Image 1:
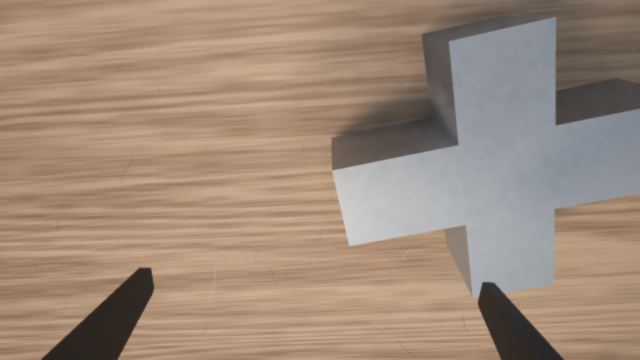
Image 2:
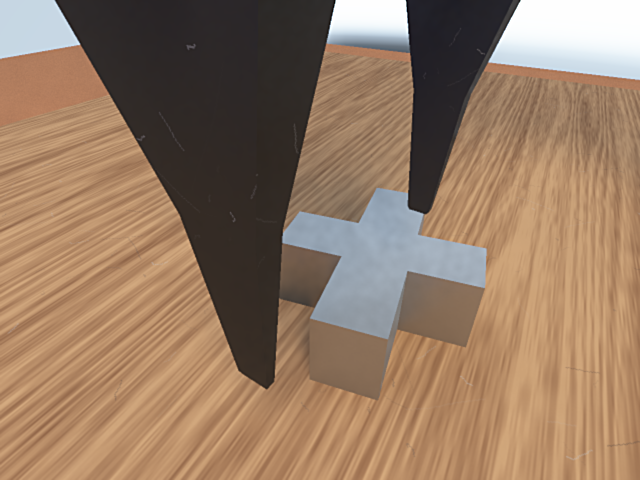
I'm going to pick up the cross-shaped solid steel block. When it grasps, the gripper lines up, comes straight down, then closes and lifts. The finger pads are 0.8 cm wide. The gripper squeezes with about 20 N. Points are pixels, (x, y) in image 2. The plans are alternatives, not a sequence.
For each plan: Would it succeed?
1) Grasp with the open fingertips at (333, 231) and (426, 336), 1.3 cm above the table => Yes
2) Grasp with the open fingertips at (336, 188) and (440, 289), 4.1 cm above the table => No
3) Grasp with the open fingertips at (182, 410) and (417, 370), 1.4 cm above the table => No
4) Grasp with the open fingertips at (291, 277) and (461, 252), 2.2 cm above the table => Yes
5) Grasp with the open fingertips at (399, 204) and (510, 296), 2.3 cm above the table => No
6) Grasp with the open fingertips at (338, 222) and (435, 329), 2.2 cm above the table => Yes
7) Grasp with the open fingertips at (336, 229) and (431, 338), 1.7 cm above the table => Yes
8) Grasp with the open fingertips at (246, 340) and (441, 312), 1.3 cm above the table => No
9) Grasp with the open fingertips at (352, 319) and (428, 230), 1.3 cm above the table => No
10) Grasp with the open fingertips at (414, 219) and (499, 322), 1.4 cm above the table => No
